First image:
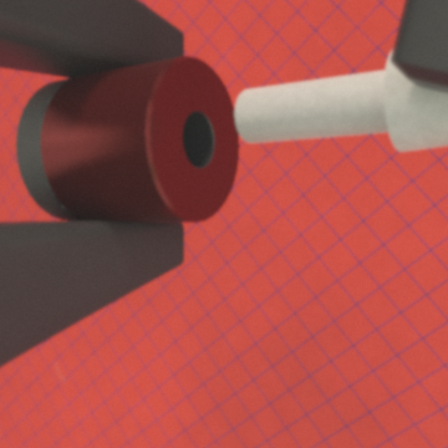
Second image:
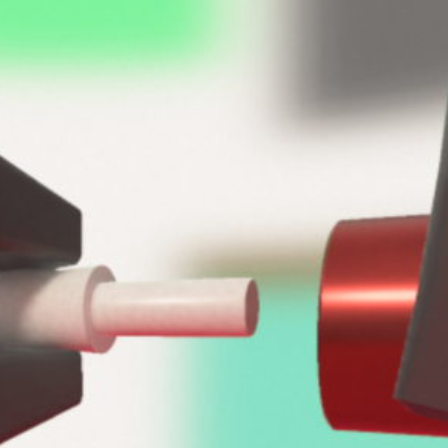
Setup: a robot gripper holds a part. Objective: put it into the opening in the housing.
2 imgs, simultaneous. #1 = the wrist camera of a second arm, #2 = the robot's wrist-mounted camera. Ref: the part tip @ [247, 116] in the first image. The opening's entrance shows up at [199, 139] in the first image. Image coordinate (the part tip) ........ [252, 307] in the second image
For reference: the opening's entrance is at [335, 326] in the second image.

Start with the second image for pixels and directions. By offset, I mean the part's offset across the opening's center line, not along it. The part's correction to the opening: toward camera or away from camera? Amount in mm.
Away from camera, 1.8 mm.
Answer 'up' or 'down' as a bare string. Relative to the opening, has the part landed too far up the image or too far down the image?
up
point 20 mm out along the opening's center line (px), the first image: [353, 126]
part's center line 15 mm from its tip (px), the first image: [376, 102]
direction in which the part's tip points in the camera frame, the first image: [-0.77, 0.00, 0.63]
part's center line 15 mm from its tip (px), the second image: [121, 309]
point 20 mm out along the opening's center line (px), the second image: [152, 326]
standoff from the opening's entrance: 8.1 mm
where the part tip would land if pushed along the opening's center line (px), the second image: [333, 306]
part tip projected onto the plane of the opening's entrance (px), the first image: [191, 122]
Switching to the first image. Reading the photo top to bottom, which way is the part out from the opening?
Toward the top
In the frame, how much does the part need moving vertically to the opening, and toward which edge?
2.2 mm, toward the bottom edge
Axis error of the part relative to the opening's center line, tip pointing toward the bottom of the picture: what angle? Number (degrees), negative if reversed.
0
